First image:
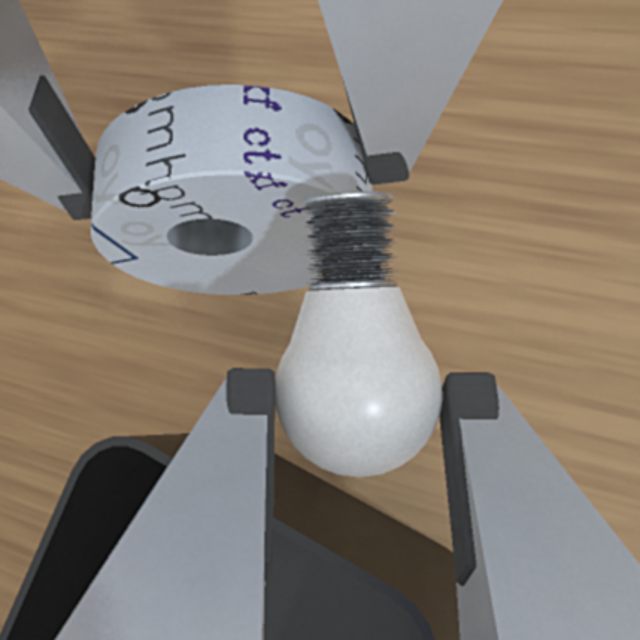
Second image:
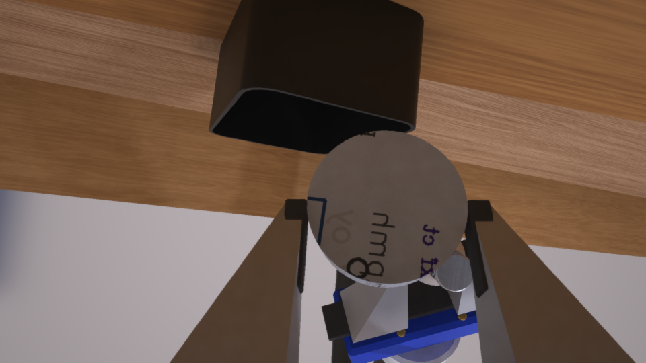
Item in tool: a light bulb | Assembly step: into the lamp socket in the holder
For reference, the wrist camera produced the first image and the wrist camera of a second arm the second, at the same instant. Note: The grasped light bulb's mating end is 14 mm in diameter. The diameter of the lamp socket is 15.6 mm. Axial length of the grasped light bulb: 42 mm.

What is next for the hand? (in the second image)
Tilt the light bulb's rear end 2.9° to the right and 20.5° toward the bottom of the picture, pivoting on its leading end. Shift the light bulb 27.8 mm to the left and 16.9 mm toward the top of the picture. Then push it straight in.

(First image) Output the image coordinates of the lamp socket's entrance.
(210, 237)

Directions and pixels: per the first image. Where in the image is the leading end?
(348, 197)

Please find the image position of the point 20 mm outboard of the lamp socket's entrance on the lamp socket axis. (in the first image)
(207, 343)

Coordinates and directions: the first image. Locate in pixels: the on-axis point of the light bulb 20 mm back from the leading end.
(354, 329)

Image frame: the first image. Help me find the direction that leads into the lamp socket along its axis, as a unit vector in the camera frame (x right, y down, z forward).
[0.00, -0.94, 0.34]

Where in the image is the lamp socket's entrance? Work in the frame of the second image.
(374, 224)

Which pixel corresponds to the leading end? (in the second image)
(455, 273)

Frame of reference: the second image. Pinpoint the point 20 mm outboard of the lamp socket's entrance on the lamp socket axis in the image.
(372, 235)

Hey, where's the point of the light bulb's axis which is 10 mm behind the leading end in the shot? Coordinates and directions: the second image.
(447, 266)

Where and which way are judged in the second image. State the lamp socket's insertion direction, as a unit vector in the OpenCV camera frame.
[-0.09, -0.33, -0.94]

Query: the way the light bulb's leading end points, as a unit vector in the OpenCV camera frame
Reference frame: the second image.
[-0.04, 0.02, -1.00]

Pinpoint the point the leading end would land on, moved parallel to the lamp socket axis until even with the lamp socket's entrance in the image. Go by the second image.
(458, 271)

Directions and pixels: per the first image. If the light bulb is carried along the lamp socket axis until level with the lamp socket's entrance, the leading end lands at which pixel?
(347, 170)

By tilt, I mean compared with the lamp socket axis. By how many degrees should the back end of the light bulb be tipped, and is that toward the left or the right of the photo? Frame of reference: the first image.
2.0°, toward the left.

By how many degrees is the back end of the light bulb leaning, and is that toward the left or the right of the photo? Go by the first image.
2.0°, toward the right.

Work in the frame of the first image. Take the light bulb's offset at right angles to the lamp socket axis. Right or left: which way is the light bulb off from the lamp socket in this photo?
It's off to the right.
